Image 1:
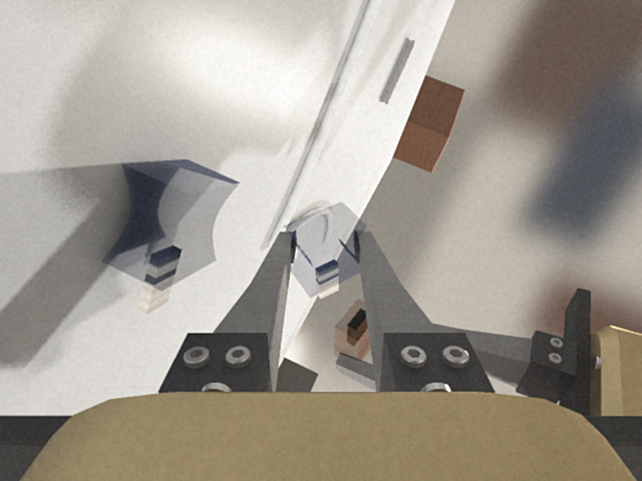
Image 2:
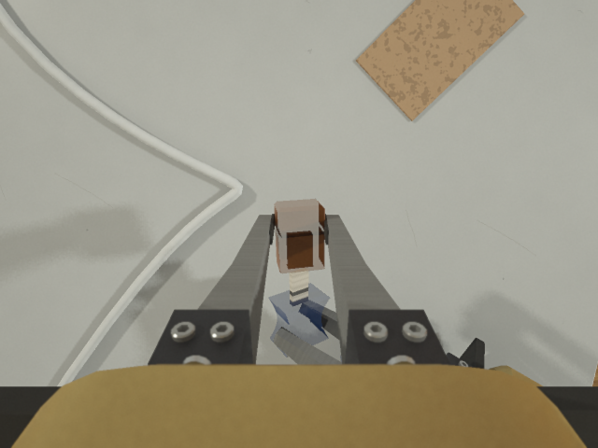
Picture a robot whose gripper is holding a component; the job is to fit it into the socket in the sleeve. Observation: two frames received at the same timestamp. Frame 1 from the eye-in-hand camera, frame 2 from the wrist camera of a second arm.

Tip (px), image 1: [328, 292]
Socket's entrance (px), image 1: [358, 319]
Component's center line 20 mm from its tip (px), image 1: [326, 263]
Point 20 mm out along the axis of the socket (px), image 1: [360, 294]
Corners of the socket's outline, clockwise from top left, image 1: [360, 308], [368, 313], [355, 330], [347, 325]
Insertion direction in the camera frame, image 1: [0.02, 0.68, 0.73]
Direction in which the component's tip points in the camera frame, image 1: [0.04, 0.71, 0.71]
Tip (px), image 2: [299, 271]
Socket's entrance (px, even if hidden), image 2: [300, 265]
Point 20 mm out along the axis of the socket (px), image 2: [300, 303]
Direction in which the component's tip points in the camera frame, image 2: [0.00, -0.93, -0.36]
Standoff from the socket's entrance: 10.8 mm
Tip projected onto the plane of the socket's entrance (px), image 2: [298, 251]
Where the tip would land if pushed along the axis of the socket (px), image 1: [328, 305]

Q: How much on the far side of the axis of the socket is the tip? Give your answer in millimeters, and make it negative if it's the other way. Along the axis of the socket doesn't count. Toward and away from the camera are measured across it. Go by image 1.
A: 6.6

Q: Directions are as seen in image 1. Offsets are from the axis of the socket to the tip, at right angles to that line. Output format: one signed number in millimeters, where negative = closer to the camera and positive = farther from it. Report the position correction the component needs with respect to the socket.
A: -6.6

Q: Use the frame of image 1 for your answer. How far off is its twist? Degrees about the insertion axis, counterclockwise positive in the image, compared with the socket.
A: -22

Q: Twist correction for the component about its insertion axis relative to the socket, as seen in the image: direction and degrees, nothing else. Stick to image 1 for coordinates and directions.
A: counterclockwise 22°

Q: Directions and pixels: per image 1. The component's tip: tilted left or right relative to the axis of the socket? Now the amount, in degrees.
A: 2° right

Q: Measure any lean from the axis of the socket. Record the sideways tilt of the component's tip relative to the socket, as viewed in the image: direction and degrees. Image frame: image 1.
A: Right, 2°

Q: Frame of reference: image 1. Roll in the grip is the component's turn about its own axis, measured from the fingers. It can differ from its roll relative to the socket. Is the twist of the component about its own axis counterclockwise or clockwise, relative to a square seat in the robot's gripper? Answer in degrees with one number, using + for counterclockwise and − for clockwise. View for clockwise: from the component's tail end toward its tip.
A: 31

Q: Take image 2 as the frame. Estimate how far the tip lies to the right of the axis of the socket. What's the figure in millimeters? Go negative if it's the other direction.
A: -0.6

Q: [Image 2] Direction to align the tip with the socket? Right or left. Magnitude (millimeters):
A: 0.6 mm right
